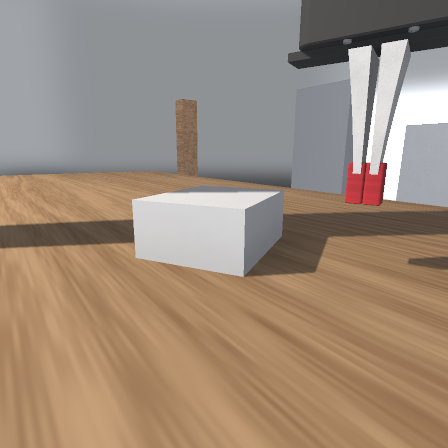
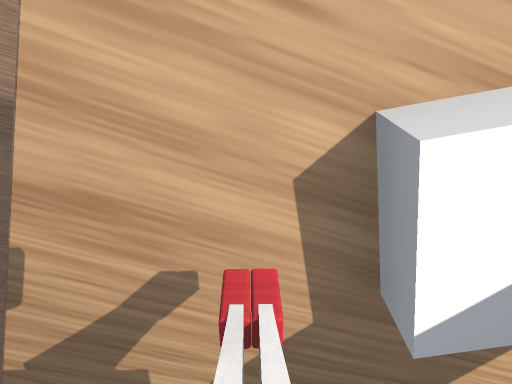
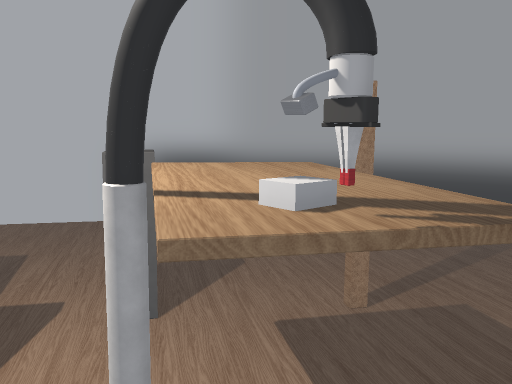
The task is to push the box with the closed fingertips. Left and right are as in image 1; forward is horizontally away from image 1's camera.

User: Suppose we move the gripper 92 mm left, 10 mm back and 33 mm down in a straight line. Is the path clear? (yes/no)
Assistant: no
